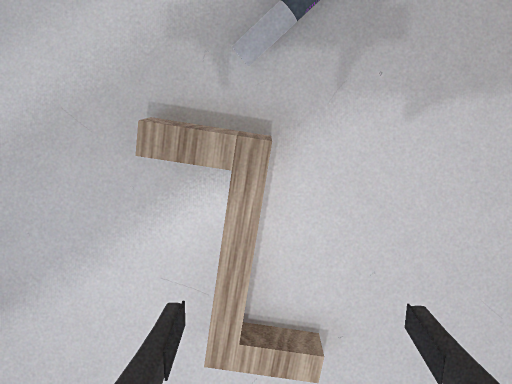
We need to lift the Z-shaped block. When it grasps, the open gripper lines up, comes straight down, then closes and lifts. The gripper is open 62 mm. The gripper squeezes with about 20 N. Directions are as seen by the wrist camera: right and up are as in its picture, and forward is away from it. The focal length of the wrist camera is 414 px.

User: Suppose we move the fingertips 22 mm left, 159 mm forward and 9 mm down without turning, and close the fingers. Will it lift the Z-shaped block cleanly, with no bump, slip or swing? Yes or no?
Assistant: Yes

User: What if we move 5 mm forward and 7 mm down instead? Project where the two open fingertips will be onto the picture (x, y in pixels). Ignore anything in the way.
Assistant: [188, 331] and [398, 334]
